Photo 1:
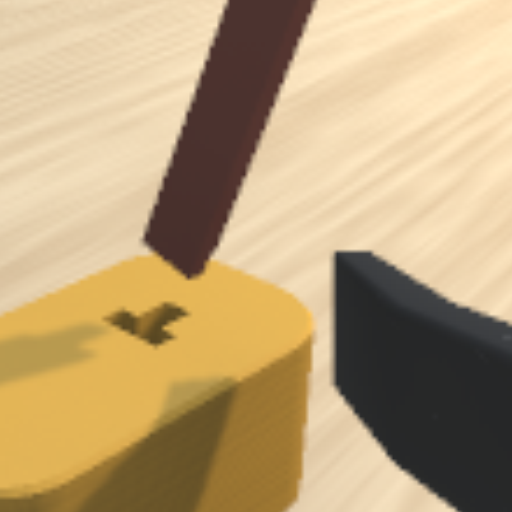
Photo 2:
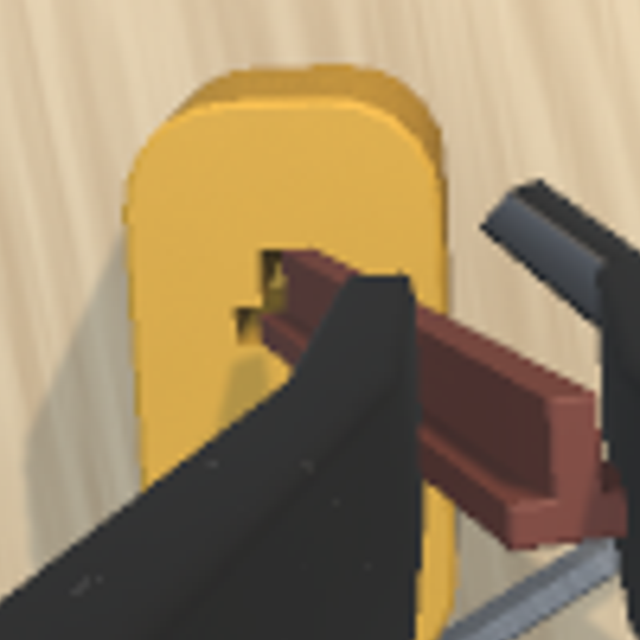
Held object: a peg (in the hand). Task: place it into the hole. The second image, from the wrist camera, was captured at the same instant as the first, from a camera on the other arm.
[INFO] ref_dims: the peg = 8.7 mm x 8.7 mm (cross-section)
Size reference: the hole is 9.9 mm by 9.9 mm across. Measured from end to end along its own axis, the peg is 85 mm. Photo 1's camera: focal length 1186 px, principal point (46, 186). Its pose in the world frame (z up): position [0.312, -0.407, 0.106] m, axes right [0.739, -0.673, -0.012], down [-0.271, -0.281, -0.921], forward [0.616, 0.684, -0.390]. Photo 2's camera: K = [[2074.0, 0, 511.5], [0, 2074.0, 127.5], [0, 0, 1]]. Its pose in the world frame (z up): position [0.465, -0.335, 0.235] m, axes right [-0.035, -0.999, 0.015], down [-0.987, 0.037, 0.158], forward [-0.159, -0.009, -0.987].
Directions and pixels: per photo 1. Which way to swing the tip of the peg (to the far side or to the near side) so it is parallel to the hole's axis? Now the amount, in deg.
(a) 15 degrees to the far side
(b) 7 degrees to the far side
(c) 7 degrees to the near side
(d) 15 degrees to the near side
c
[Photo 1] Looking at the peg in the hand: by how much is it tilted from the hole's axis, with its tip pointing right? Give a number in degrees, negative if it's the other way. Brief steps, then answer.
Tip at (185, 254)
30 mm back along its center line: (264, 49)
If it were straight, that would be at (194, 29)
The difference has a component of 69.6 px right
At about 8.52 px/mm, that's 69.6 / 8.52 = 8.2 mm
Its rear end leans asin(8.2 / 30) = 16° that way, so its tip points left
Final answer: -16
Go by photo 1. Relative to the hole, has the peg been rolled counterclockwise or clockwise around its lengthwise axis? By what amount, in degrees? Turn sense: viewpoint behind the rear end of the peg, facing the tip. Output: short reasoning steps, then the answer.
Across its tip, its midline runs from (162, 235) to (210, 273)
Matched to the hole, that would run from (162, 235) to (209, 273)
So it's rolled about 1° counterclockwise
Final answer: Counterclockwise, 1 degree
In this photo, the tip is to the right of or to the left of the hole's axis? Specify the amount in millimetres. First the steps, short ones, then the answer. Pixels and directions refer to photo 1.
Tip at (185, 254), hole at (154, 319)
Gap along the axis ≈ 9.8 mm
Pushed straight in, it lands at (183, 320)
Its miss has a component of 29.2 px right
Scale that way ≈ 7.55 px/mm
Offset = 29.2 / 7.55 = 3.9 mm
Final answer: Right, 3.9 mm
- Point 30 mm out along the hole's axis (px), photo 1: (159, 106)
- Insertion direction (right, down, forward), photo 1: [0.01, 0.92, 0.39]
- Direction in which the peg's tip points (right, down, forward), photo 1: [-0.25, 0.83, 0.50]
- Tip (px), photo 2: (299, 292)
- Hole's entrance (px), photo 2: (282, 296)
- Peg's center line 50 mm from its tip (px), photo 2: (427, 374)
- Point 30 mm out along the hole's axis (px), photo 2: (249, 377)
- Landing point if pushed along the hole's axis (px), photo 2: (308, 270)
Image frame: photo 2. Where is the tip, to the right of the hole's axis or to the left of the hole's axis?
Right
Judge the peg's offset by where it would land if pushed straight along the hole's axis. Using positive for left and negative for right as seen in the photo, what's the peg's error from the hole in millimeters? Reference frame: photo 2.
-2.7 mm
